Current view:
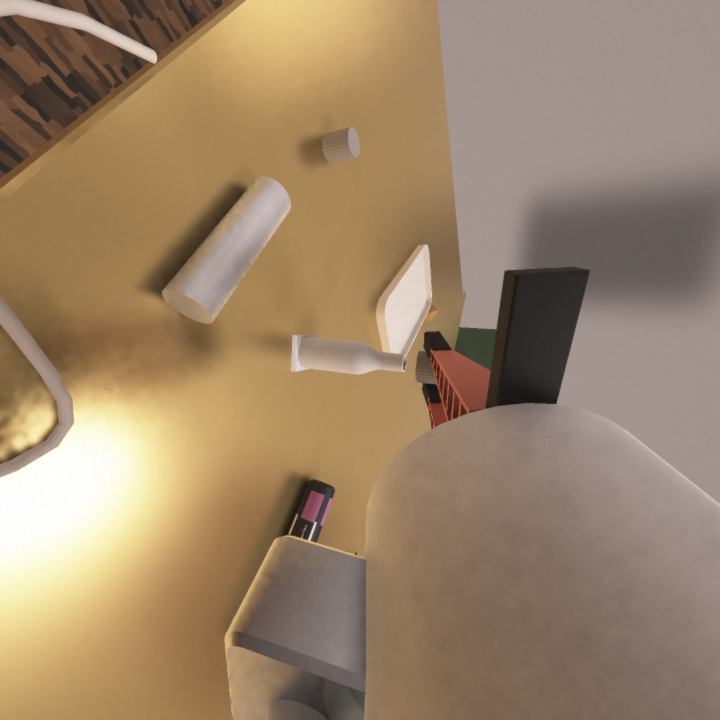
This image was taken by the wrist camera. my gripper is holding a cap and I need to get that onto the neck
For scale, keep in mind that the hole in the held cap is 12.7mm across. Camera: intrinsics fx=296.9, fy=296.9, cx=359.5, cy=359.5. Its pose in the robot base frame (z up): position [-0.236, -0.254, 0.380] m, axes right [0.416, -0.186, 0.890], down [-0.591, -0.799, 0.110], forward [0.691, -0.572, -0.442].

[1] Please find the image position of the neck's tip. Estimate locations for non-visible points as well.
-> [404, 363]
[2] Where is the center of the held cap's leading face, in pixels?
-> [418, 366]
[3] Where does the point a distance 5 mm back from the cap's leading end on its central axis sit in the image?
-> [426, 367]
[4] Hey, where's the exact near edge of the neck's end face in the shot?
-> [402, 362]
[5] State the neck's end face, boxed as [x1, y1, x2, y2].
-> [402, 354, 406, 372]
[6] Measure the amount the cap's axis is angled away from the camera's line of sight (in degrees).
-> 82 deg
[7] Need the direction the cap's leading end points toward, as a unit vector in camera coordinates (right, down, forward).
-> [-0.94, -0.08, 0.33]
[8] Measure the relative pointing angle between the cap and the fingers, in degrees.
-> 72 deg
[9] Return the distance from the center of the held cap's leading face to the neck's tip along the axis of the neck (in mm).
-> 13.1 mm
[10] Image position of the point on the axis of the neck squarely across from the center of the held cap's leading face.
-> [424, 365]
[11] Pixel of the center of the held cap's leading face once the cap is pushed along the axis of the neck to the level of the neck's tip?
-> [396, 364]
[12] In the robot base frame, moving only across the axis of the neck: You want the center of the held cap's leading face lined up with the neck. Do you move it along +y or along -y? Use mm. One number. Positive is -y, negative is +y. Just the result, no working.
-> 13.0
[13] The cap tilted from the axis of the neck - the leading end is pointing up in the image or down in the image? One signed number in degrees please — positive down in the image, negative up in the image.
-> 2
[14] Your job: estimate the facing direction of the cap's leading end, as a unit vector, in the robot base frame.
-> [-0.11, 0.04, -0.99]
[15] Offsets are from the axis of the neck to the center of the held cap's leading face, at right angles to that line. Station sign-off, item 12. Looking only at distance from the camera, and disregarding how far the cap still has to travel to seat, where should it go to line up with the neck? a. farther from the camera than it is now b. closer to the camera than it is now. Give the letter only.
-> a
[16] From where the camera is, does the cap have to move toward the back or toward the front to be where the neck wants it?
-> back
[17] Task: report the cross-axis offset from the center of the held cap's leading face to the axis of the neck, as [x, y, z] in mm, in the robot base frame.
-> [18.0, -13.0, -2.1]
